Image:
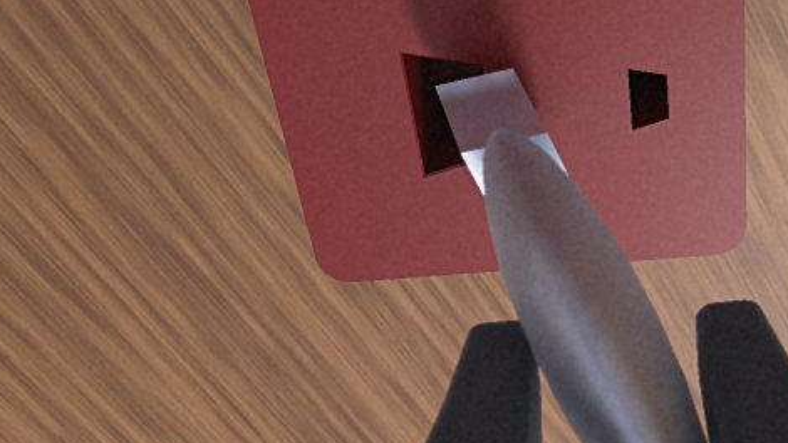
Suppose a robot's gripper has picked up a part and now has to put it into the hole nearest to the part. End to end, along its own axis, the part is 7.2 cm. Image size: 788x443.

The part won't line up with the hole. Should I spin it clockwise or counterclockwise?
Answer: Spin it 18° clockwise.
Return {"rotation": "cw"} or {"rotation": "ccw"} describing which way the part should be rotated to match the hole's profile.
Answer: {"rotation": "cw"}
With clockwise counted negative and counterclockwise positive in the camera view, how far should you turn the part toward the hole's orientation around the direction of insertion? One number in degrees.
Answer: -18°
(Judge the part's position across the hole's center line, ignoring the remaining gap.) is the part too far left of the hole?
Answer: no
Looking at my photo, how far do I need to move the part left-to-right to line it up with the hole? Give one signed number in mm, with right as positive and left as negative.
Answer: -5 mm
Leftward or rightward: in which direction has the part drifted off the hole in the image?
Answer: Rightward
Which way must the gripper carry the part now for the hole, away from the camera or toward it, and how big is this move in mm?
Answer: Away from the camera, 1 mm.
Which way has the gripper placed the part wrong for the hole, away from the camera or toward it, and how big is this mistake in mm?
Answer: Toward the camera, 1 mm.
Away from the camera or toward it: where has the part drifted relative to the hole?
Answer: Toward it
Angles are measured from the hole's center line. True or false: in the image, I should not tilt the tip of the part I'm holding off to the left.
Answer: True
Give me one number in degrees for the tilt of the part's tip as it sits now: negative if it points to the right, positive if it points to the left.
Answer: +12°
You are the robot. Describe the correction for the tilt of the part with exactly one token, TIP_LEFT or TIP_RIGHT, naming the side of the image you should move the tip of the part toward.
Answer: TIP_RIGHT
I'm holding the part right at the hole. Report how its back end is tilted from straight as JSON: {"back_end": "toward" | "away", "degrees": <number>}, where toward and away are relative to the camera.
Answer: {"back_end": "toward", "degrees": 9}
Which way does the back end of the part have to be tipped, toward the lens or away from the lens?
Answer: Away from the lens
